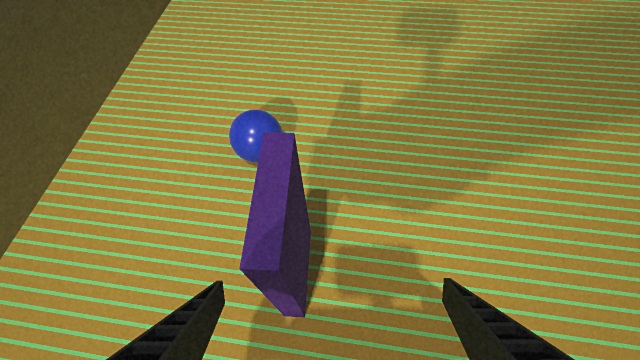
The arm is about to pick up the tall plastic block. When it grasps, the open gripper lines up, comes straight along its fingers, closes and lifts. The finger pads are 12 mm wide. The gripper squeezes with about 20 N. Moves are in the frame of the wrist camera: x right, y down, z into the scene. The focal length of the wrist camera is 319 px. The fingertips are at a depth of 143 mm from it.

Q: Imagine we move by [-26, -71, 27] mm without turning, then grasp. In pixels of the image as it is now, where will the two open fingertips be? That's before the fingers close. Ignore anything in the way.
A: [189, 142] and [372, 137]

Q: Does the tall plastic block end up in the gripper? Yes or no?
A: Yes
